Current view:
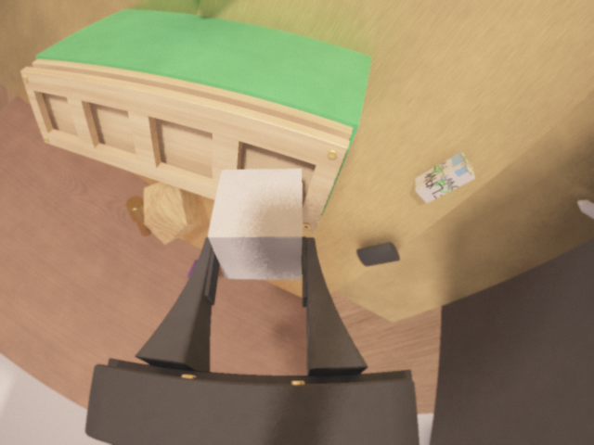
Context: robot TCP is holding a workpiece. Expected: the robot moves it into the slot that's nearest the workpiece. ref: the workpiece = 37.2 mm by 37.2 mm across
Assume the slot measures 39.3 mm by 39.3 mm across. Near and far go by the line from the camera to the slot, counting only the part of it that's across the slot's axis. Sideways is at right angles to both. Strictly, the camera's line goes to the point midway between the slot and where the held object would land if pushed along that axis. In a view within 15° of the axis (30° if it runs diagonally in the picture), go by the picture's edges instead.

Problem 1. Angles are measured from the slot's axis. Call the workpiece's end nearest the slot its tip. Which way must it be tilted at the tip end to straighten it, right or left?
right
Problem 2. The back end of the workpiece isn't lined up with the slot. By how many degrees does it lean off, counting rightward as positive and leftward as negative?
+15°
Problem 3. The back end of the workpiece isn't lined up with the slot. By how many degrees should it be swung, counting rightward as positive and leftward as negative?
-15°
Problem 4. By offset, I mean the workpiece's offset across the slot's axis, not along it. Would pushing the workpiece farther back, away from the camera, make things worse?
Yes
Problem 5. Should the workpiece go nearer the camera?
Yes
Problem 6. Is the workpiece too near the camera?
No
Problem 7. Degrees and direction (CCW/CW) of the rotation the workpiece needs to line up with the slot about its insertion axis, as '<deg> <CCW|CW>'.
11 CW
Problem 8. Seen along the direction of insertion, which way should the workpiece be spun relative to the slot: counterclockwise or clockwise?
It should be spun clockwise.
